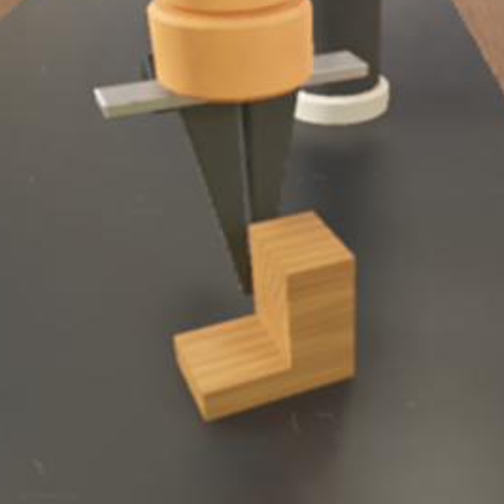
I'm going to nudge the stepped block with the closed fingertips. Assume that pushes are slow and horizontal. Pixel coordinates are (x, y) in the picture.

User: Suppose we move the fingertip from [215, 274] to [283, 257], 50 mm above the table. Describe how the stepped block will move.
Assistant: It slides, and turns clockwise by about 30° (seen from above).

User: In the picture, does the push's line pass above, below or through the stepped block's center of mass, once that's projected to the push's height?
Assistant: Above it

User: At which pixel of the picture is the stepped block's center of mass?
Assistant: [285, 317]
